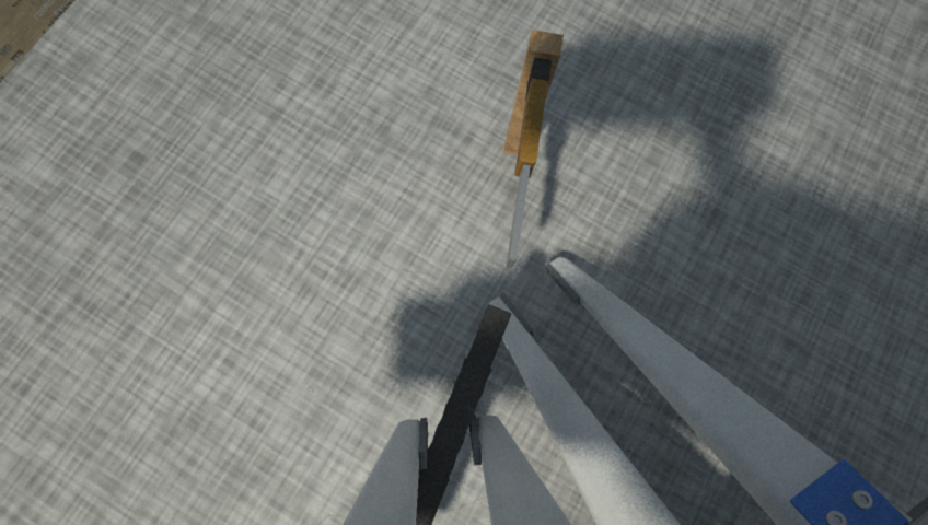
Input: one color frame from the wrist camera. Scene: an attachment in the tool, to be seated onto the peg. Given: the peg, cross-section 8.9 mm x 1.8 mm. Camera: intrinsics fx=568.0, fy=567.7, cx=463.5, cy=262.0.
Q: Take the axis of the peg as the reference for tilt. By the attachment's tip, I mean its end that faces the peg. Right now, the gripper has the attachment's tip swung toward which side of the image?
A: Right
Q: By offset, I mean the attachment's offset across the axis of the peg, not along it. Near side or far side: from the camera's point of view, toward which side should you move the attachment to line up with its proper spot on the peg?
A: Near side
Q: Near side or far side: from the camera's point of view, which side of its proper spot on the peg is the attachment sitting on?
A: Far side
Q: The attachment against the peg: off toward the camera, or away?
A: away
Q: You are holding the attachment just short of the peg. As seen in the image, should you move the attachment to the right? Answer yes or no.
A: Yes
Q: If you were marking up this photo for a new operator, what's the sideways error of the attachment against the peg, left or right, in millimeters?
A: Left, 1.4 mm
